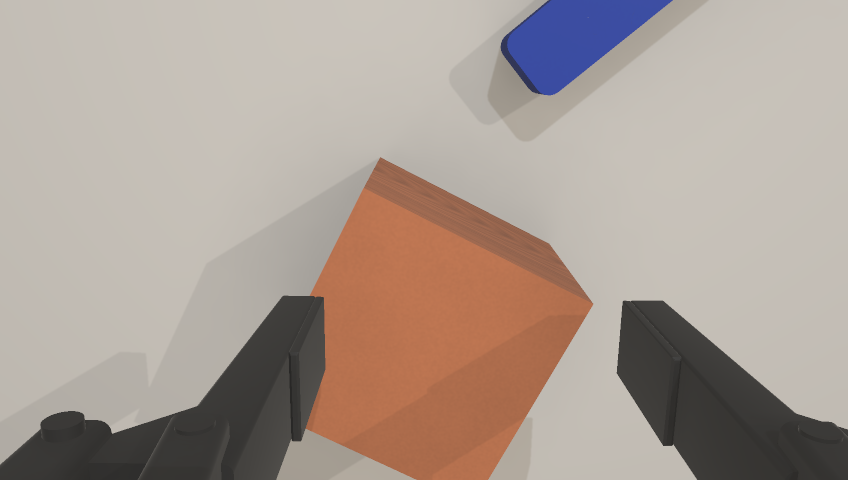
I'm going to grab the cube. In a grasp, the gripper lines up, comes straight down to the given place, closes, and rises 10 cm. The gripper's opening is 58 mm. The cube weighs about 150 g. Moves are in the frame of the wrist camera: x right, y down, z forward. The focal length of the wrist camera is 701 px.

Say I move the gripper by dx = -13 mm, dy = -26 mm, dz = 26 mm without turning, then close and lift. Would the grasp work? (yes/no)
no
